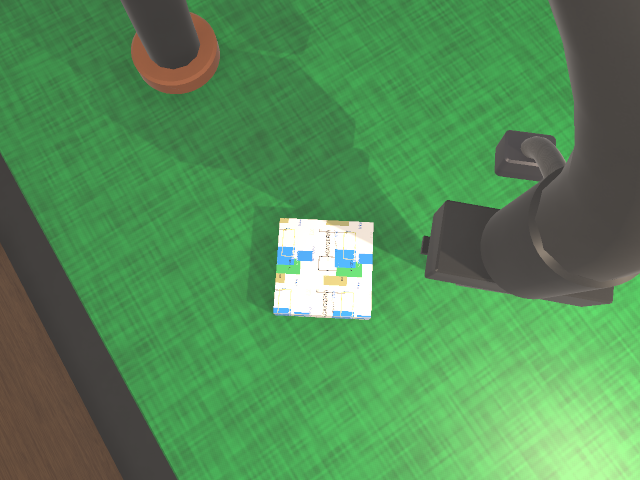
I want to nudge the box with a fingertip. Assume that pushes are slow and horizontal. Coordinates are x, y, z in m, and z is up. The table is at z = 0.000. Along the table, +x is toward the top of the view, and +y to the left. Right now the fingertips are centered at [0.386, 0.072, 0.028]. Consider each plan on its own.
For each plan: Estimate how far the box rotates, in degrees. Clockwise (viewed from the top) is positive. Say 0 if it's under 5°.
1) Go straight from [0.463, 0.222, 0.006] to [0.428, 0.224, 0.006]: -14
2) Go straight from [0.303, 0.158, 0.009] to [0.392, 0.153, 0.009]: -31
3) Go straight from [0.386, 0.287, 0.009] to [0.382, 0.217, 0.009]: -9
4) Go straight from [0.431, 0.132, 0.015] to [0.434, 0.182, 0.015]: -23
